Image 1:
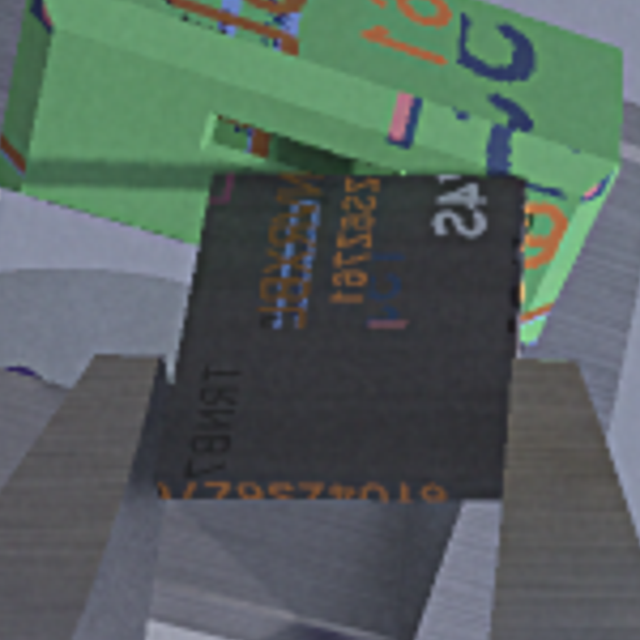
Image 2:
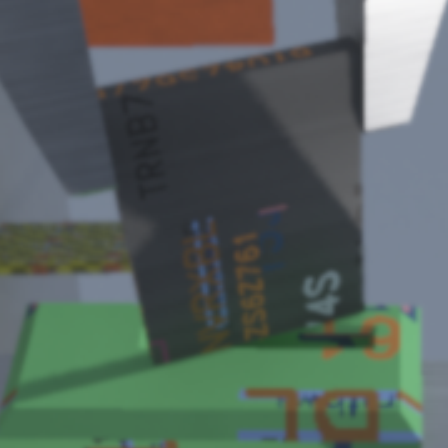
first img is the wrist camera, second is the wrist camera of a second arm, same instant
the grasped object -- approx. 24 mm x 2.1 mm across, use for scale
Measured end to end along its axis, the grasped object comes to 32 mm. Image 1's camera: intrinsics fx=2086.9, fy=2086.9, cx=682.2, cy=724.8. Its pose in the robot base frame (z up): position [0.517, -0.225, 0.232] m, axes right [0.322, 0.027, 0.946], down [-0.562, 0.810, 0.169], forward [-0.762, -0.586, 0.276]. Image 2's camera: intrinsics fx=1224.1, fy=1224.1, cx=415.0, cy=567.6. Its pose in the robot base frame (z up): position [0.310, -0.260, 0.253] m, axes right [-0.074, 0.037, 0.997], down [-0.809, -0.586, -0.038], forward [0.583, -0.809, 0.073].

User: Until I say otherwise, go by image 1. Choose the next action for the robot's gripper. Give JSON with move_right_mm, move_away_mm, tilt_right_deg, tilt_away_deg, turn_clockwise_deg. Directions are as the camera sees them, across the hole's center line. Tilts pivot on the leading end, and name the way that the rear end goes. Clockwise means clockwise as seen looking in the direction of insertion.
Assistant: {"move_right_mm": -0.1, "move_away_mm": 0.2, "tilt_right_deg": 0, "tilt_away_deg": 0, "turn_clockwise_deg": 21}
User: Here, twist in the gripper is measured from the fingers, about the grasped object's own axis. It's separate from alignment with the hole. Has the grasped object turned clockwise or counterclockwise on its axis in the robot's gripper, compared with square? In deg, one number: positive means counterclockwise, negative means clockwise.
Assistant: 0.0
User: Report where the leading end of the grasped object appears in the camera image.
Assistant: [371, 183]
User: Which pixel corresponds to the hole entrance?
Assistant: [370, 183]
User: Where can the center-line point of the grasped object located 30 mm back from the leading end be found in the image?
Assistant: [336, 469]
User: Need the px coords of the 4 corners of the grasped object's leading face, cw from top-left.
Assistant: [212, 170], [527, 174], [528, 196], [217, 192]
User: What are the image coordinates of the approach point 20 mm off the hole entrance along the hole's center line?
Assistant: [348, 366]
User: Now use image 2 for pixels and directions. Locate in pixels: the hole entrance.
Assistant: [258, 336]
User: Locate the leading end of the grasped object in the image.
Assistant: [259, 333]
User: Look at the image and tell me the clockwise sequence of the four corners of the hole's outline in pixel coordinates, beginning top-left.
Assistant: [148, 327], [370, 329], [369, 345], [145, 343]
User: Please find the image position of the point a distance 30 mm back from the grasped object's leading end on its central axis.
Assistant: [230, 86]
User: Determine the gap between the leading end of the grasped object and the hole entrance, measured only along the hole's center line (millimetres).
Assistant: 0 mm
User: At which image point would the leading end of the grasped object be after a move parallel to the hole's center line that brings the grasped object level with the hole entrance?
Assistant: [259, 335]
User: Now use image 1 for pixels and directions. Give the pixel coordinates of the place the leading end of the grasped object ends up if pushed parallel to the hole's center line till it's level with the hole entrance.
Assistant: [371, 182]
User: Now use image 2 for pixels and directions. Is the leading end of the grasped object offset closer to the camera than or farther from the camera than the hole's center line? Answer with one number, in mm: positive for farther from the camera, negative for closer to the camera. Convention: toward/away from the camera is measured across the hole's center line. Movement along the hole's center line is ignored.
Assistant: 0
